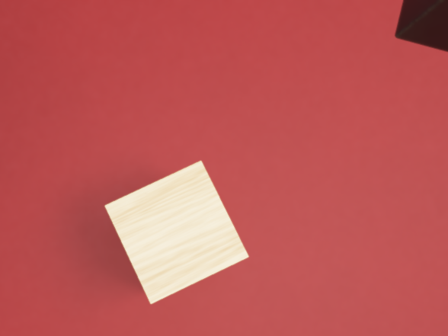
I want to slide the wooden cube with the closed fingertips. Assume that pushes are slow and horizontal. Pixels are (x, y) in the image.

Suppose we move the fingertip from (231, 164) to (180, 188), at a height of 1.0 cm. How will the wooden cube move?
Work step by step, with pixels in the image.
In the image, it goes mostly left.
The center of mass is at (172, 234).
The push's line passes above the center of mass.
Pushing left, above the center of mass, turns it counterclockwise.
Answer: It slides, and turns counterclockwise by about 30° (seen from above).
